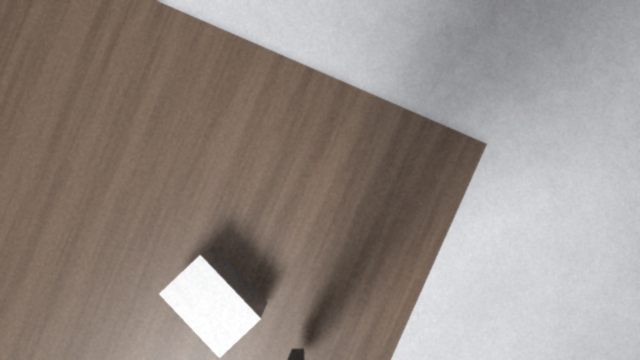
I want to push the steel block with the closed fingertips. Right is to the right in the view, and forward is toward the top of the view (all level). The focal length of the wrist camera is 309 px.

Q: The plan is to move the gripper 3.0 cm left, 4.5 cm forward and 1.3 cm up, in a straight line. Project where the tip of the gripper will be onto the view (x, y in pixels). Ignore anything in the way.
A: (213, 256)

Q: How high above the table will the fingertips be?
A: 1.9 cm

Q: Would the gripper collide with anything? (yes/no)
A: yes
